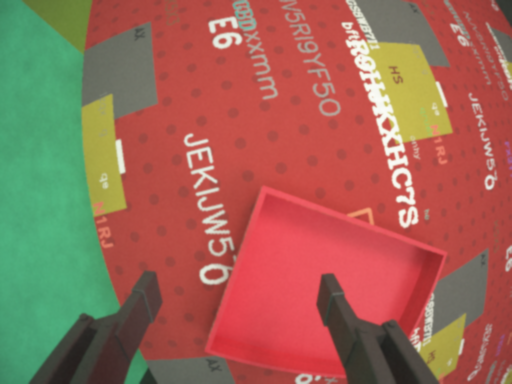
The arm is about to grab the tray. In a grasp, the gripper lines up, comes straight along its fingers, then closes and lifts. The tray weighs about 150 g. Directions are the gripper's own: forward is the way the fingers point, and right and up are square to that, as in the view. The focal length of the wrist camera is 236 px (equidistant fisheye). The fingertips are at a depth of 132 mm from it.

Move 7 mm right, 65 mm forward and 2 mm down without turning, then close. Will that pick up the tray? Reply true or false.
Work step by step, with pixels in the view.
Open fingertips: [191, 245] and [306, 246]
Their height above the table: 11 mm
Way in: clear.
The fingers overlap it by 23 mm from their tips.
Width at the pads: 13 mm
Once gripped, the pads press on it head-on.
Weight: about 150 g
Center of mass: [334, 299]
The pads can hold that.
Answer: true

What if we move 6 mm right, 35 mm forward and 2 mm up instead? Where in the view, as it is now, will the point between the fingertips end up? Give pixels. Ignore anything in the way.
[248, 260]

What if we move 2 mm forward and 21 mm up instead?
[237, 261]

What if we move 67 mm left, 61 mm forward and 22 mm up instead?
[160, 219]

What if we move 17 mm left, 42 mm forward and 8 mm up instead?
[217, 247]

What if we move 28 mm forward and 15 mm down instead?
[239, 284]

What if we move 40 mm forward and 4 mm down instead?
[240, 264]

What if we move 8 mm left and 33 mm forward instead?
[229, 264]

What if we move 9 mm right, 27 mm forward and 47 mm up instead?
[252, 205]
